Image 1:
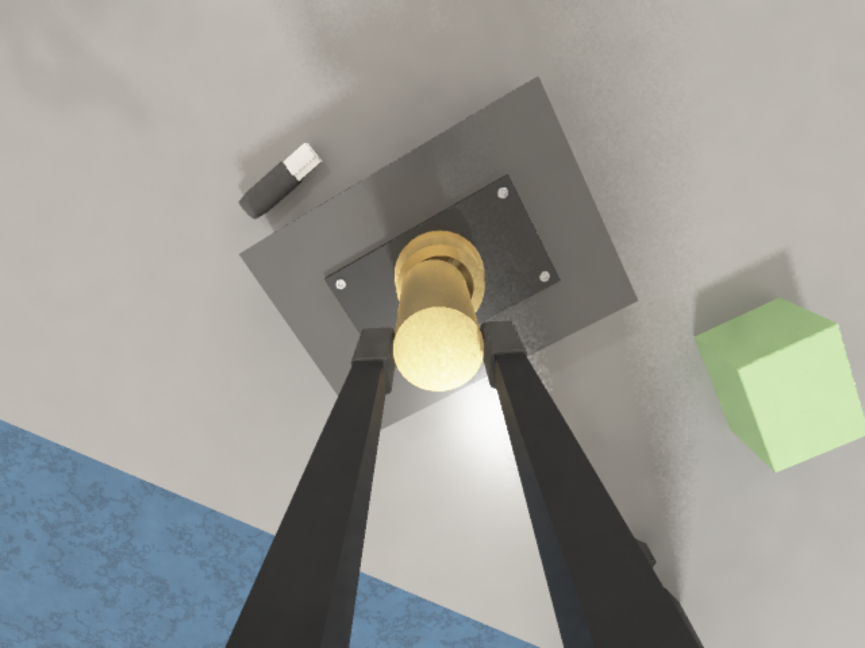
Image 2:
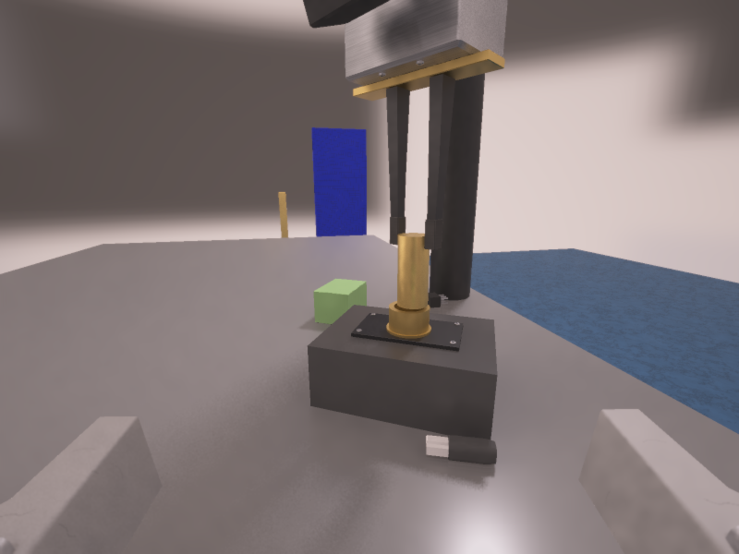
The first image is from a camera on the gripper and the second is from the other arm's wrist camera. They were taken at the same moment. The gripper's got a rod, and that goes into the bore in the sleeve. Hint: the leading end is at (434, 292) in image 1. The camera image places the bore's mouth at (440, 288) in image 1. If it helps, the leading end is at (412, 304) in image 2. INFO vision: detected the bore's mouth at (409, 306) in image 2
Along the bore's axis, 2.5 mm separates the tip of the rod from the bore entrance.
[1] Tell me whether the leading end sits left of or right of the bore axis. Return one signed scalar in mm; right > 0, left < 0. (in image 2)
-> 2.6
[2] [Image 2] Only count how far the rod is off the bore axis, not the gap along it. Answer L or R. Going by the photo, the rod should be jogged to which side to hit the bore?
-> L
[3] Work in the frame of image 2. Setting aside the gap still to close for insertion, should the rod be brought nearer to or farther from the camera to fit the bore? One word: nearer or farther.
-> farther
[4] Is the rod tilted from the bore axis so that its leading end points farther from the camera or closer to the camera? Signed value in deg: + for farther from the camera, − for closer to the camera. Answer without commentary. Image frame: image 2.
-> 0
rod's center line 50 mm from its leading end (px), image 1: (437, 337)
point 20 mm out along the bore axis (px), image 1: (442, 303)
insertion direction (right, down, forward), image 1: [-0.01, -0.34, 0.94]
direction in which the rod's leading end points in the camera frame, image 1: [-0.02, -0.34, 0.94]
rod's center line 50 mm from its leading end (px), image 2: (413, 247)
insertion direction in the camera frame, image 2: [0.00, 0.97, 0.25]
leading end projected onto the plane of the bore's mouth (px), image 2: (412, 306)
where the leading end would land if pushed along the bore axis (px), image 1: (433, 290)
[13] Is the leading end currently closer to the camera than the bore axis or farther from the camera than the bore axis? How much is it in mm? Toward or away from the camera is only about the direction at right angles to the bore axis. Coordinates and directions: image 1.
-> farther, 0.7 mm
